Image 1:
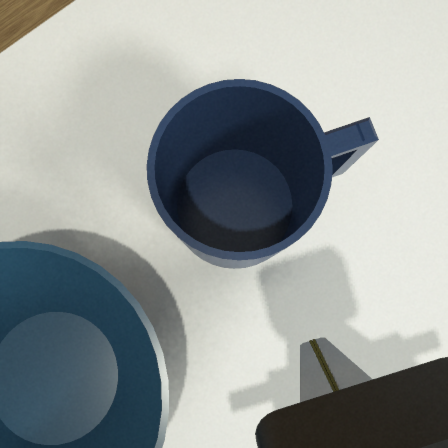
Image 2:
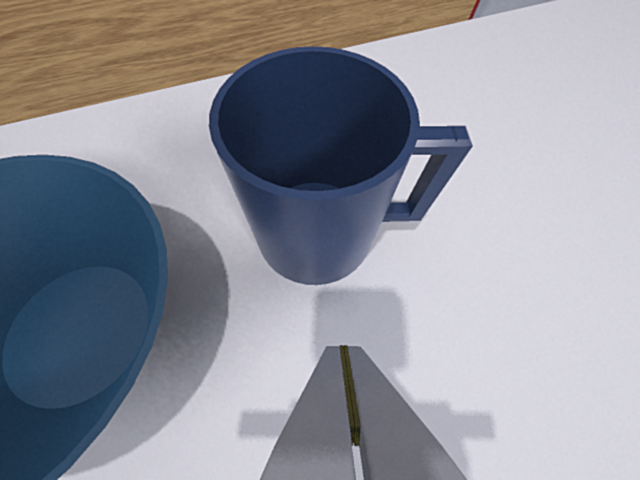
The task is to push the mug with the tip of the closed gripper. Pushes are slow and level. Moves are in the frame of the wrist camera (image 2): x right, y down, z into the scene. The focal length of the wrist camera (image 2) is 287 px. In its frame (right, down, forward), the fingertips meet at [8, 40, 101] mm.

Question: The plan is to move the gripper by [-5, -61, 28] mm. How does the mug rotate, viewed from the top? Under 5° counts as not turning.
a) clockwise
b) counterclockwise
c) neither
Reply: c

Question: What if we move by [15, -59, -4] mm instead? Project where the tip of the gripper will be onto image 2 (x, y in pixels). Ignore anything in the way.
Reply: [388, 182]

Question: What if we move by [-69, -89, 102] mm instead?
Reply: [233, 170]
